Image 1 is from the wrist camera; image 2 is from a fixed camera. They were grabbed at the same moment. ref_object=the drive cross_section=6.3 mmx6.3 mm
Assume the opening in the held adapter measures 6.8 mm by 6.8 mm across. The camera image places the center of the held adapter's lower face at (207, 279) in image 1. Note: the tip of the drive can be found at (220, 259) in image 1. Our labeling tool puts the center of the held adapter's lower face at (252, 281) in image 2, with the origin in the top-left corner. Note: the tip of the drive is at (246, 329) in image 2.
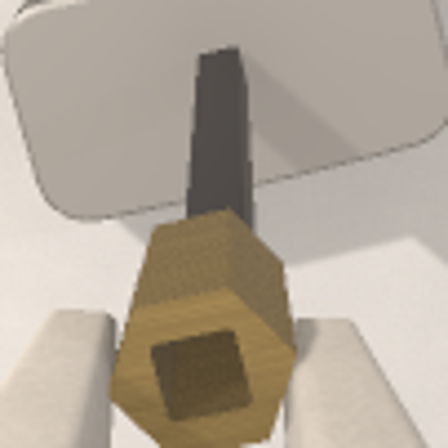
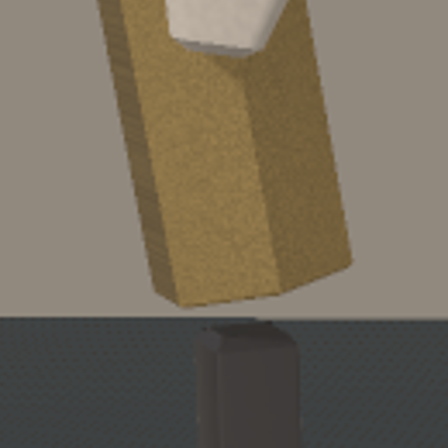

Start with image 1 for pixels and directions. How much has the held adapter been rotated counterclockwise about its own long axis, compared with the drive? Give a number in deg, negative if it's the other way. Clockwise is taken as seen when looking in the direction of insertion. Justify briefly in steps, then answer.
Across its leading end, its midline runs from (137, 294) to (278, 262)
Matched to the drive, that would run from (137, 294) to (278, 262)
So it's rolled about 0°
Answer: 0
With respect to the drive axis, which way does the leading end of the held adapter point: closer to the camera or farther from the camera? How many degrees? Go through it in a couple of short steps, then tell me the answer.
If it were straight, the held adapter would be seen about 24° from end-on
It's seen about 15° from end-on
Its tail end leans 24 - 15 = 9° closer to the camera, so its leading end points farther from the camera
Answer: Farther, 9 degrees
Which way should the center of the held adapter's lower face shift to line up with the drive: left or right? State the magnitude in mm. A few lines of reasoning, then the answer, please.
Leading end at (207, 279), drive at (220, 259)
Gap along the axis ≈ 3.8 mm
Pushed straight on, it lands at (208, 264)
Its miss has a component of 12.6 px left
Scale that way ≈ 9.99 px/mm
Offset = 12.6 / 9.99 = 1.3 mm
Answer: Right, 1.3 mm
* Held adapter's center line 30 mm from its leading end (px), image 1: (201, 375)
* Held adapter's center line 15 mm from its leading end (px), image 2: (215, 80)
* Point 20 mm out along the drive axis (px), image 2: (239, 58)
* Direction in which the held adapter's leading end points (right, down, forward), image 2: [0.22, 0.94, 0.27]
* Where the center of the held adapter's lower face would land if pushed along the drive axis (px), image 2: (254, 332)
